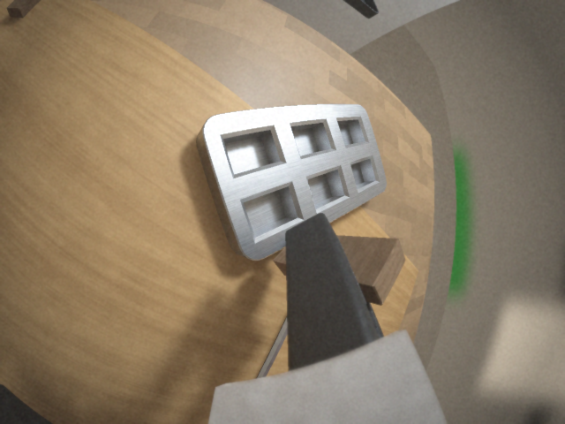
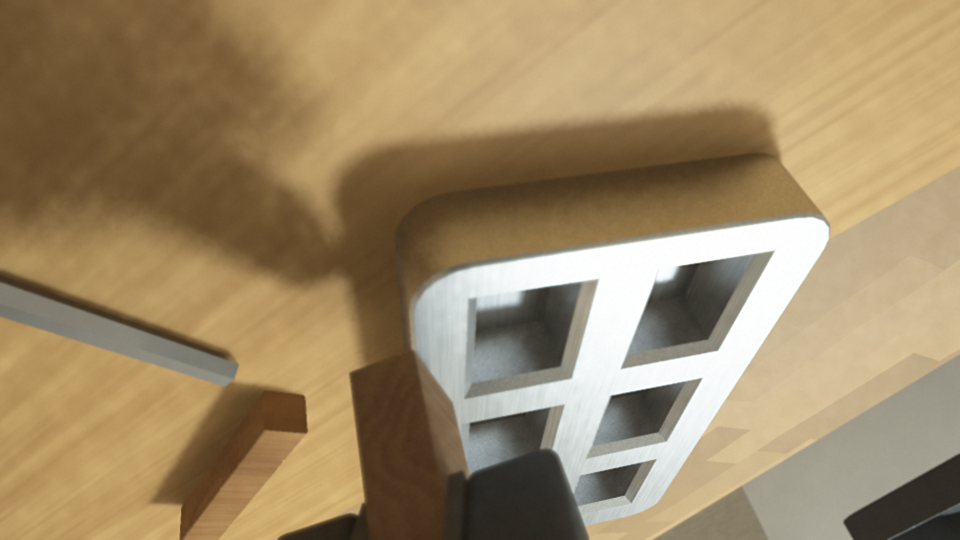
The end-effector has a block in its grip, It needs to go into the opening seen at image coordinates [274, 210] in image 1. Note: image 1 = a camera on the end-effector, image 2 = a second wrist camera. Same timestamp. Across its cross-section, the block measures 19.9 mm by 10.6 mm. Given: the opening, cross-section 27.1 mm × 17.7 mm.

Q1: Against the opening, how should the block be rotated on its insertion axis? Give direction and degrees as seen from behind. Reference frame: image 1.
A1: Clockwise 18°
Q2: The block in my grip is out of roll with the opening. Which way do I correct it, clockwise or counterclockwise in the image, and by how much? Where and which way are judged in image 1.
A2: Clockwise, by 18°.
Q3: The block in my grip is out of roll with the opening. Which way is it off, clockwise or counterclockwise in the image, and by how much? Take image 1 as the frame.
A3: Counterclockwise, by 18°.
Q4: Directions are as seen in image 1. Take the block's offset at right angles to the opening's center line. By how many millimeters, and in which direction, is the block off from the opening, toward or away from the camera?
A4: 9 mm away from the camera
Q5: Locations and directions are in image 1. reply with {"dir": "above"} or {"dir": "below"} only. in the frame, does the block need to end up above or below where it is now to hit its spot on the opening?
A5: {"dir": "above"}
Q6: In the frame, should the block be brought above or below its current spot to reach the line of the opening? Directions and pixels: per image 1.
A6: Above
